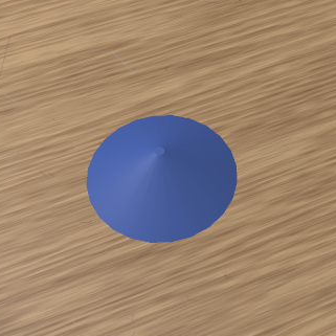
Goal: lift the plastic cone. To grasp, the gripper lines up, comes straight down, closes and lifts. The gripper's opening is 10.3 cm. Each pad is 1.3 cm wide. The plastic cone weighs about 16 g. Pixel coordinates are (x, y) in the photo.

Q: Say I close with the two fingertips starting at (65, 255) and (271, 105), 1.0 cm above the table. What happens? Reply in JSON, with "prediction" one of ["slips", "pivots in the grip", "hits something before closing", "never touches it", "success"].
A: {"prediction": "slips"}
